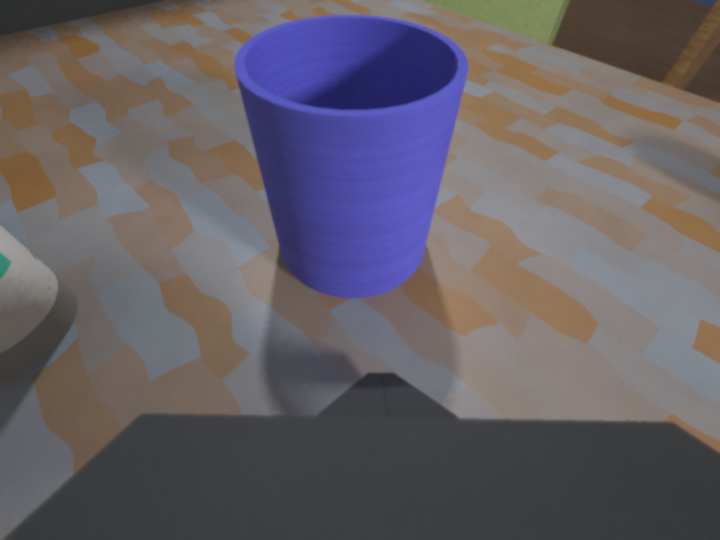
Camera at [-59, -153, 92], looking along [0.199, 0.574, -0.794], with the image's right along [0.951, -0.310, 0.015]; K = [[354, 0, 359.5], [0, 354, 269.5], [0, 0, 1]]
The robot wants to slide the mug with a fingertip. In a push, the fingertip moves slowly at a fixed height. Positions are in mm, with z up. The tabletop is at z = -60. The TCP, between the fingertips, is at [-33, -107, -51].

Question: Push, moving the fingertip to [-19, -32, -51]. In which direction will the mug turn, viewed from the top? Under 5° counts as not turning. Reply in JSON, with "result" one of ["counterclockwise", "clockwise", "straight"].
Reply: {"result": "straight"}

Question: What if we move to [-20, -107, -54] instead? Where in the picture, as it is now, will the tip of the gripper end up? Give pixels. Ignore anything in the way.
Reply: [409, 376]

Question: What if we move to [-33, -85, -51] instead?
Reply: [363, 335]

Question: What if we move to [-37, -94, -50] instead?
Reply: [361, 356]
